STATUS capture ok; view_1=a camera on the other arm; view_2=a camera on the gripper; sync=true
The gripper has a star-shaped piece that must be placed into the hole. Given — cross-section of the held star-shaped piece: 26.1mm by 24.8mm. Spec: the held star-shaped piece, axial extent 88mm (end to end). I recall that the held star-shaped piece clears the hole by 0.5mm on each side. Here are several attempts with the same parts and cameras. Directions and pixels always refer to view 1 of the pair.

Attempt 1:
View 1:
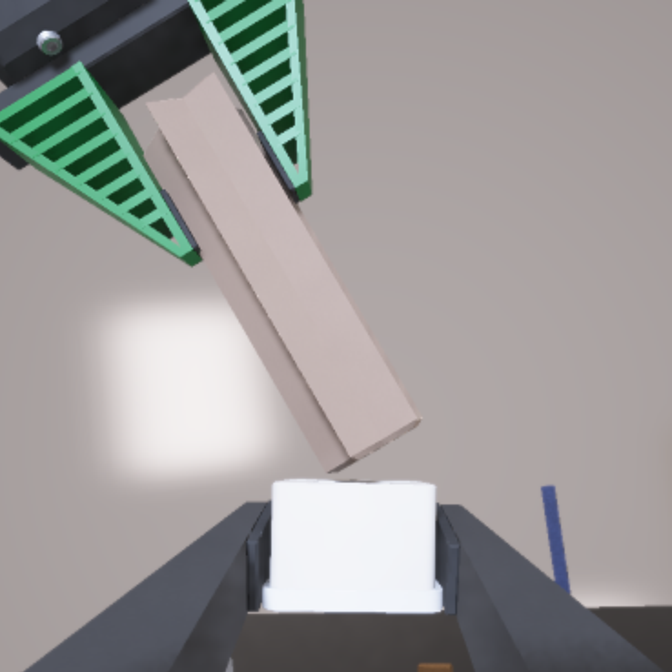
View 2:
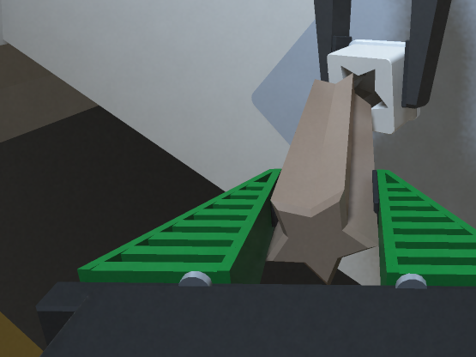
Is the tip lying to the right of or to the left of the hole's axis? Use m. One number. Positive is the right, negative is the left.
+0.006
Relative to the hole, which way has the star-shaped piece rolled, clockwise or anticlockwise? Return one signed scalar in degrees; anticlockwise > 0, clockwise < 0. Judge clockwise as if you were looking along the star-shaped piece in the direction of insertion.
+5.9
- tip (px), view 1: (380, 447)
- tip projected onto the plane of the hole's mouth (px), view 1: (379, 482)
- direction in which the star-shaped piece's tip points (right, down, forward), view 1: [0.50, 0.86, -0.05]
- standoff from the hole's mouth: 0.008 m

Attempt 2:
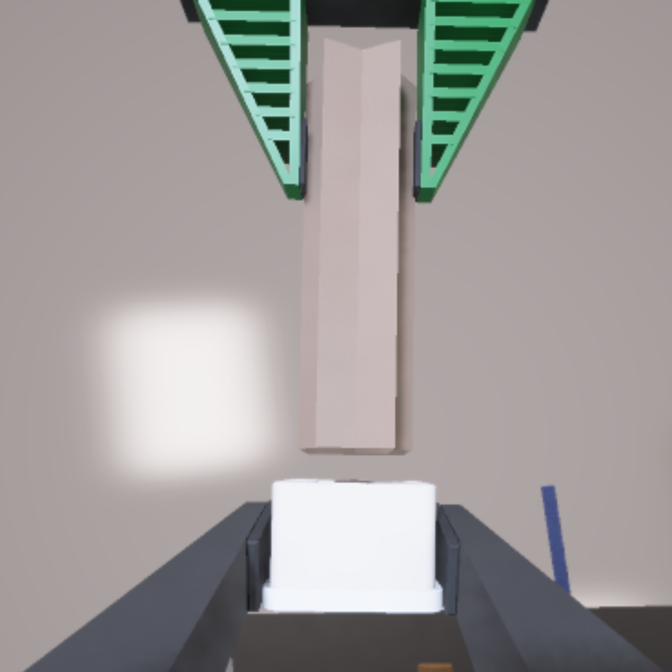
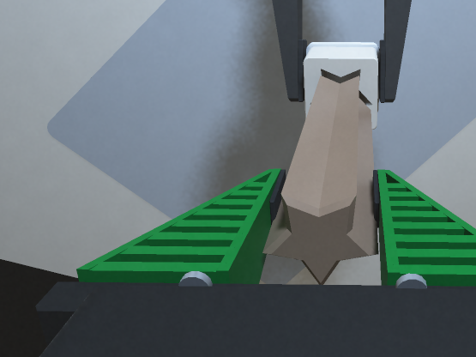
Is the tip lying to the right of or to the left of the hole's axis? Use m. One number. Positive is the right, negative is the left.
0.000
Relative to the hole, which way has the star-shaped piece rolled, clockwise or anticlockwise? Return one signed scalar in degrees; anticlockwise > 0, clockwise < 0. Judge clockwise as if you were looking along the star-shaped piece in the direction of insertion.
0.0
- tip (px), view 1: (355, 454)
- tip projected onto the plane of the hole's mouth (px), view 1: (354, 481)
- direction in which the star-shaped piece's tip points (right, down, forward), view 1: [-0.02, 1.00, -0.05]
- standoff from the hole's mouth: 0.006 m

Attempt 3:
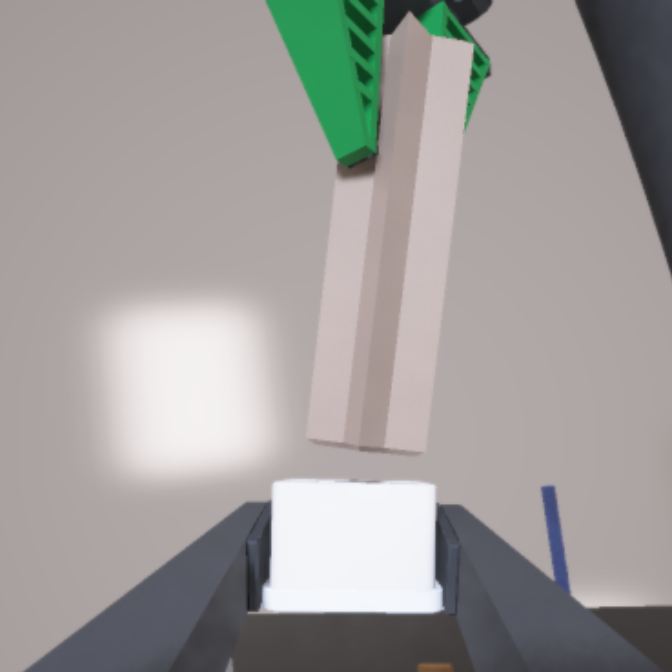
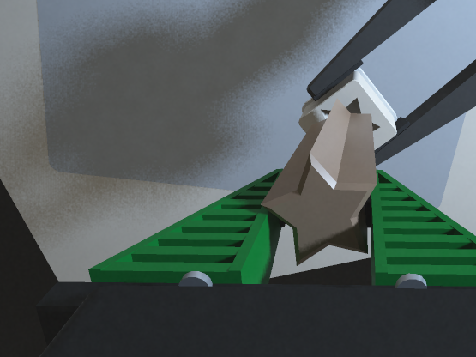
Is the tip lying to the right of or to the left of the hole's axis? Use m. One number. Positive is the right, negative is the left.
+0.003
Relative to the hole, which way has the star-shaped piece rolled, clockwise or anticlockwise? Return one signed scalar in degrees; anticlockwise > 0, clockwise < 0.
+27.7
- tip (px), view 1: (366, 450)
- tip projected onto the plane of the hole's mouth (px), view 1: (366, 481)
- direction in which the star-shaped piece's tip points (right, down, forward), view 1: [-0.12, 0.99, 0.02]
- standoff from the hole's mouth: 0.007 m

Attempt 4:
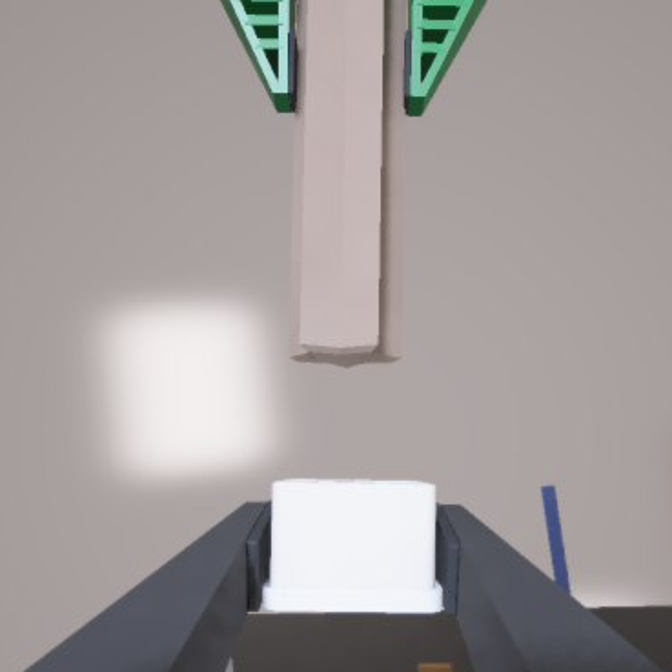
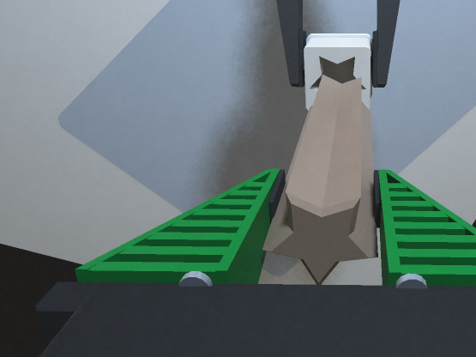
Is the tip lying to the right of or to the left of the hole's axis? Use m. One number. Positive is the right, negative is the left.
-0.003
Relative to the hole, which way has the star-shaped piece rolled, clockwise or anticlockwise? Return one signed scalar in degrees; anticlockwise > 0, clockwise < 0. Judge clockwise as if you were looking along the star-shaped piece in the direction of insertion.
-3.7
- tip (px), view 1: (343, 359)
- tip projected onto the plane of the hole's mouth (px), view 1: (340, 481)
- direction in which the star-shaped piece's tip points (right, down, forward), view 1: [-0.02, 1.00, -0.05]
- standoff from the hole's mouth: 0.027 m

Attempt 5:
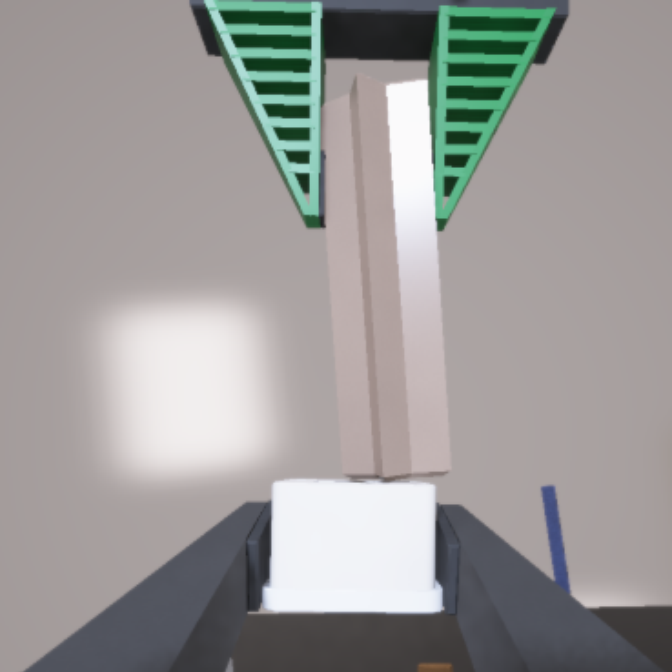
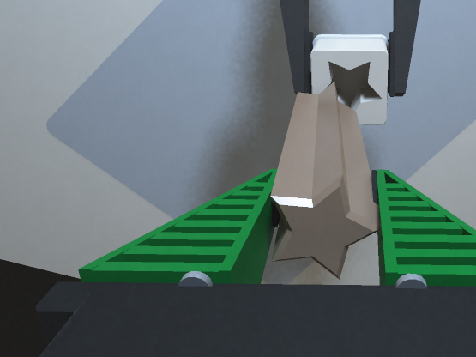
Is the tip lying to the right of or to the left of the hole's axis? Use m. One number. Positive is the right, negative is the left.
+0.011
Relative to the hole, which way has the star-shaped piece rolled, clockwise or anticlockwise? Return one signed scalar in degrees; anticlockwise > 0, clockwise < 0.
+15.9
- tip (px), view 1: (400, 475)
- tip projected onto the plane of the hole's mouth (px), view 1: (400, 481)
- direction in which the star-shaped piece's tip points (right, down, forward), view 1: [0.07, 1.00, 0.03]
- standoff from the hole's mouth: 0.001 m

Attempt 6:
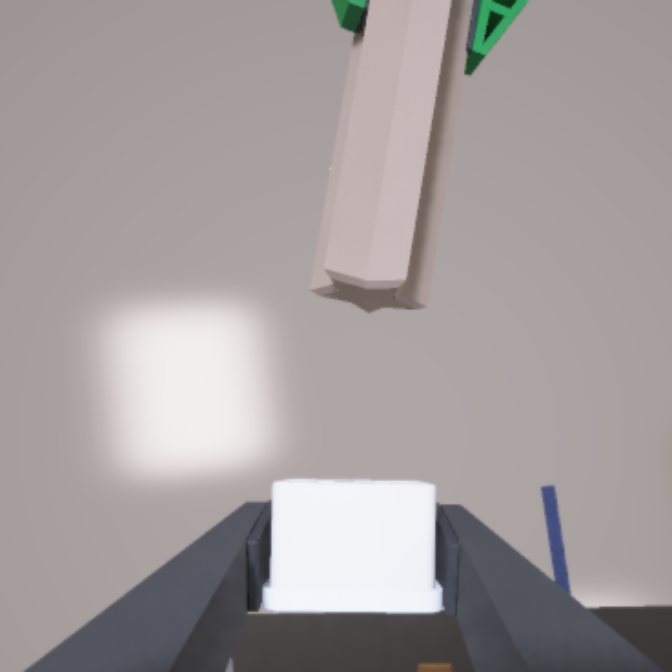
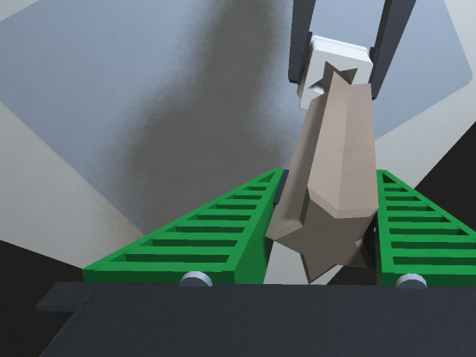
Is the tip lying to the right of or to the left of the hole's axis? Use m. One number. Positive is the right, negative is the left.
+0.002
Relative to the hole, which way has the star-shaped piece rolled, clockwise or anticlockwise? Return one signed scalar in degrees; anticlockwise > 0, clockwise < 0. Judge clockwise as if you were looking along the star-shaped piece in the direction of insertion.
-3.8
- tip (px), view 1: (366, 297)
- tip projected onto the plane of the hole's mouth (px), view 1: (363, 482)
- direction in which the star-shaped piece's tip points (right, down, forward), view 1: [-0.16, 0.98, -0.07]
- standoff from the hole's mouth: 0.039 m
